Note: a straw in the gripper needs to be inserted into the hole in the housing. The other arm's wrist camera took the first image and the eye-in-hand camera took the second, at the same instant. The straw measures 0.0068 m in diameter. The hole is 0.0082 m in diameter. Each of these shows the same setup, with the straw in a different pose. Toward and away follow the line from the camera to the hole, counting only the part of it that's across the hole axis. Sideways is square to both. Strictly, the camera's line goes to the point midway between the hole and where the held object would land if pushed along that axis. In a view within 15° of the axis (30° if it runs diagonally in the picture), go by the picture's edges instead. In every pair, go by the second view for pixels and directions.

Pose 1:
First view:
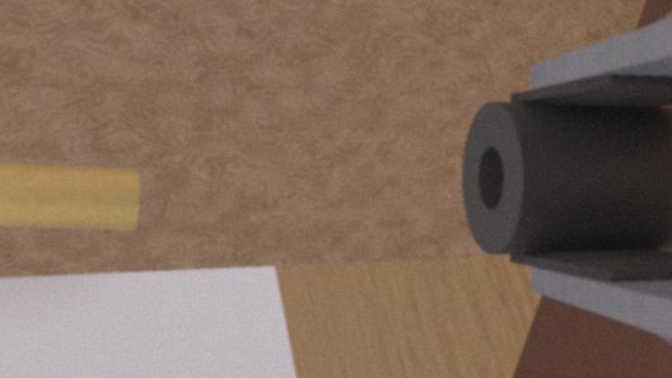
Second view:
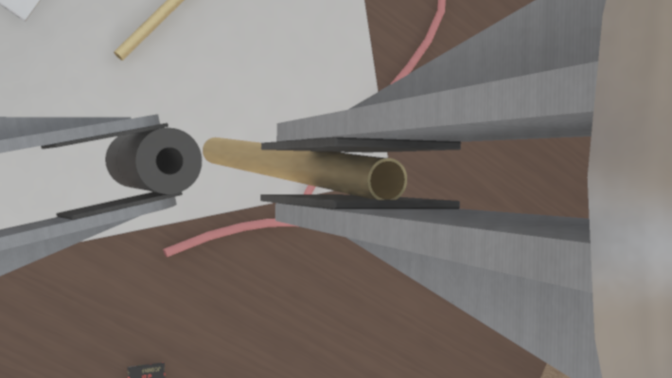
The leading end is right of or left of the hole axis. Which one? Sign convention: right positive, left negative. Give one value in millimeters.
2

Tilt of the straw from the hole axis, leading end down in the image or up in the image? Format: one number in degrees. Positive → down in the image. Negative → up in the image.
-3

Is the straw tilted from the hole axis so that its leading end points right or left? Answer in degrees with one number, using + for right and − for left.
0

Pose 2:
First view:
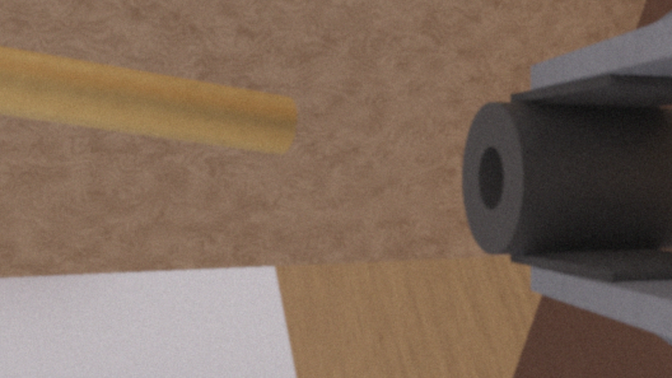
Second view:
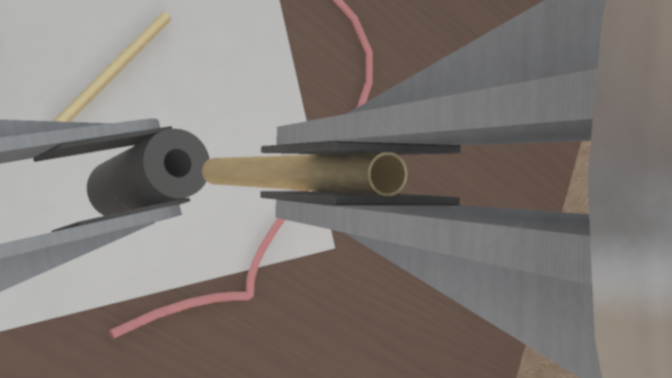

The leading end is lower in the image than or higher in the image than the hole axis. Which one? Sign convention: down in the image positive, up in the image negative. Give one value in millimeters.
6

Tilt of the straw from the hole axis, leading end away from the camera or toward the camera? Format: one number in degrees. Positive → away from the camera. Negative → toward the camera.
11

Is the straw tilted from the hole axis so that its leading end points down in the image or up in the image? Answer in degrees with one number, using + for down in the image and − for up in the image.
-5

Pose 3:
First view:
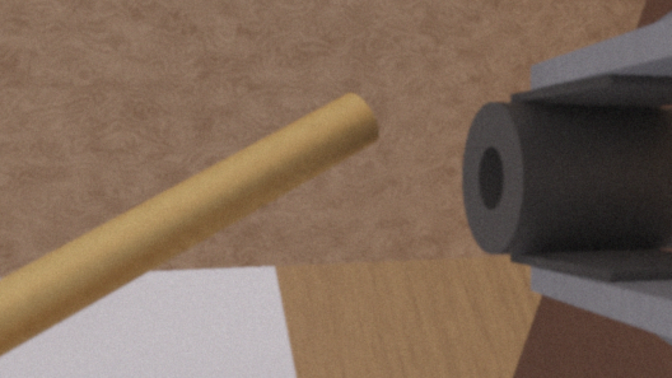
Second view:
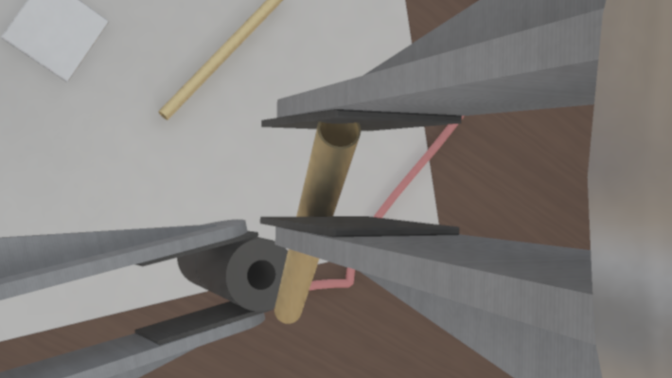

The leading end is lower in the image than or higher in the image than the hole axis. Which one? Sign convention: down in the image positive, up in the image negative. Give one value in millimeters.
6

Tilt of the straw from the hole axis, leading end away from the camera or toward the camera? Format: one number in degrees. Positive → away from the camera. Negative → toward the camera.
24

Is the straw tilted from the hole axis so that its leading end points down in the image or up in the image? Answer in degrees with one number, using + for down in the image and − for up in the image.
18

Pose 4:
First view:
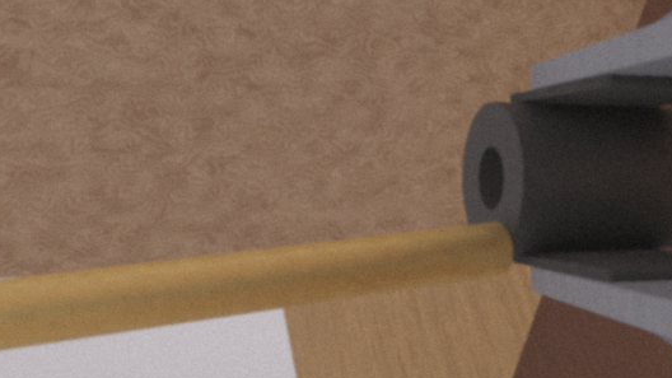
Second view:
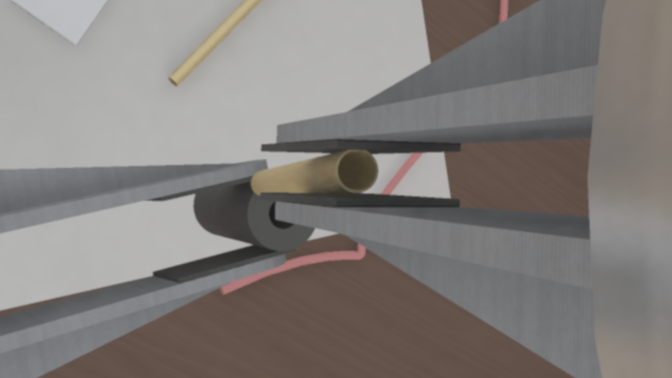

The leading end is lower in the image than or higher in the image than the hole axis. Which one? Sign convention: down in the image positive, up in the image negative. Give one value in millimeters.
-7

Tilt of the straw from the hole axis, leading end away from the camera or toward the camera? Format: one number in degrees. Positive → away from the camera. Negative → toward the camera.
11

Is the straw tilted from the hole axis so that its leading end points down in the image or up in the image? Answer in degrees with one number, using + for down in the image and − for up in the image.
1

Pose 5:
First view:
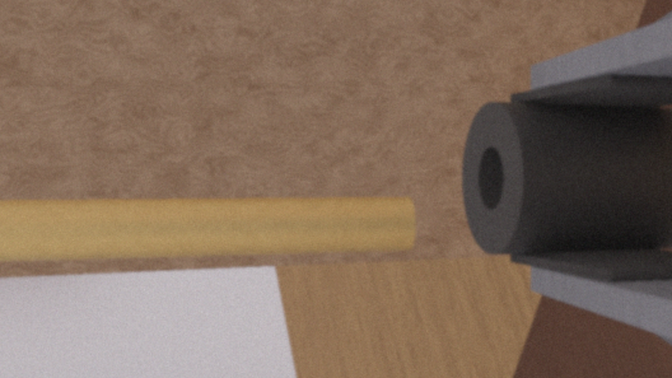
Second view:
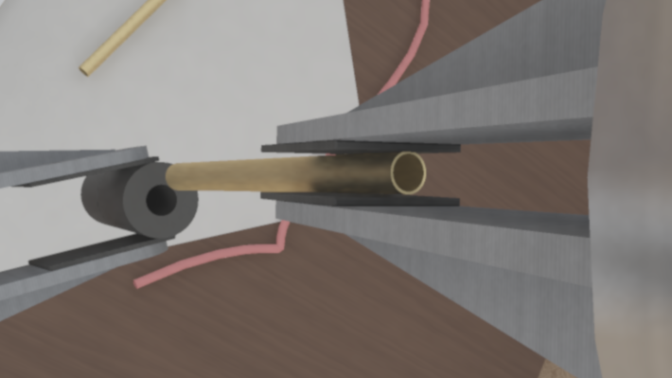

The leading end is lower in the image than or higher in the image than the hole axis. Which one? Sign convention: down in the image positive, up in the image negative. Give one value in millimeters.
-6

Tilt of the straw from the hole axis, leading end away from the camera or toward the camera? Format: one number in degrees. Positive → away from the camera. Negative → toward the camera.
-5

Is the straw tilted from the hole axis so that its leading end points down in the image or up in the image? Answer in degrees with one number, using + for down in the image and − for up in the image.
1
